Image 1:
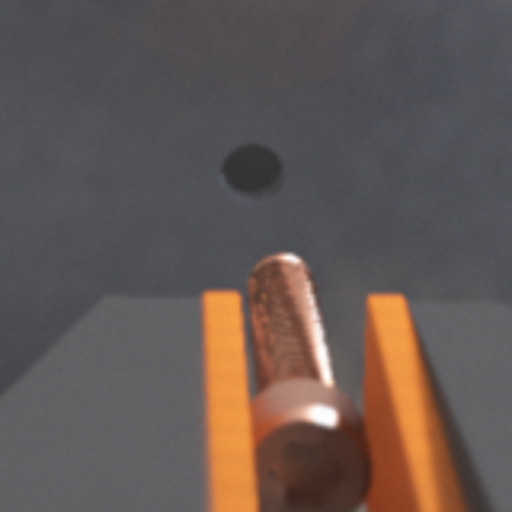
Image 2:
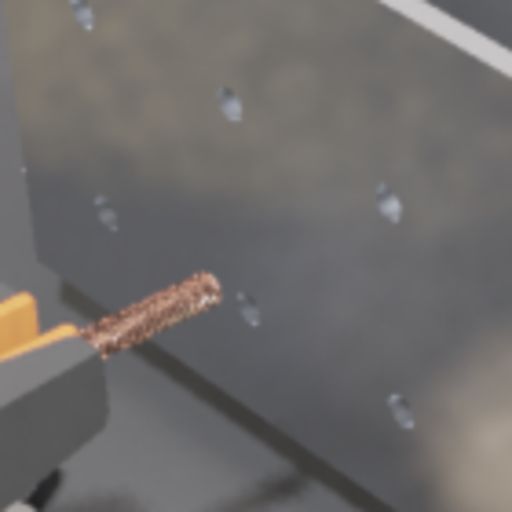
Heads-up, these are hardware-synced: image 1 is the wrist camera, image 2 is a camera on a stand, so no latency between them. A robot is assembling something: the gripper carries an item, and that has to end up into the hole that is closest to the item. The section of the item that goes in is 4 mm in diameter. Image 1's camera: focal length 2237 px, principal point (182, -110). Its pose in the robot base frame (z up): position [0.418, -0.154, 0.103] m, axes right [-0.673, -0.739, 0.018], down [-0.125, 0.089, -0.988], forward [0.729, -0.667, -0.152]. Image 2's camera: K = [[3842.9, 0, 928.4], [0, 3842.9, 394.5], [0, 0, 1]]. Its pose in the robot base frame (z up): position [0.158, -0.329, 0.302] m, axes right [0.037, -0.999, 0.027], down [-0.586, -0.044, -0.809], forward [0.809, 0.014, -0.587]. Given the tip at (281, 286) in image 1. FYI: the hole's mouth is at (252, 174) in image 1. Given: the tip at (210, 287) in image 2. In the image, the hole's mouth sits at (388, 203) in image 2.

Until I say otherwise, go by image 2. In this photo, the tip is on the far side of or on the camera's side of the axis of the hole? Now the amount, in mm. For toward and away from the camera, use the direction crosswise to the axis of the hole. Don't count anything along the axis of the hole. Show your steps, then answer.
Image 2: tip at (210, 287), hole at (388, 203)
Image 1: tip at (281, 286), hole at (252, 174)
Let g be the gap along the axis, d the offset away from image 2's camera, and s the offset downward in image 2
s ≈ -0.1 mm
In image 2 it looks 21.6 mm out along the axis: 0.86 g + 0.51 d = 21.6
In image 1 it looks 0.9 mm across the axis (right is positive): -0.85 d + 0.52 s = 0.9
Solving: g = 25.8 mm, d = -1.1 mm
Final answer: 1.1 mm to the camera's side

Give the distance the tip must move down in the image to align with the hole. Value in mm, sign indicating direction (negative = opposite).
+0.1

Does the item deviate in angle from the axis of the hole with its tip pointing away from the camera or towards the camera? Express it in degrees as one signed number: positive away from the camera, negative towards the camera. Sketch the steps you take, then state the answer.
If it were straight, the item would be seen about 62° from end-on
It's seen about 62° from end-on
Its rear end leans 62 - 62 = 0°
Final answer: 0
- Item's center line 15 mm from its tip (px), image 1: (294, 382)
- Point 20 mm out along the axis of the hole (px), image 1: (263, 267)
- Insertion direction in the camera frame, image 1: [0.00, -0.15, 0.99]
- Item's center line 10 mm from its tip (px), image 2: (136, 323)
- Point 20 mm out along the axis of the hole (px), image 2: (247, 270)
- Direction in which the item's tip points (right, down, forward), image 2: [0.70, -0.40, 0.59]
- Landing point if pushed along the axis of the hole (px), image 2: (392, 200)
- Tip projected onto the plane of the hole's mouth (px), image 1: (264, 164)
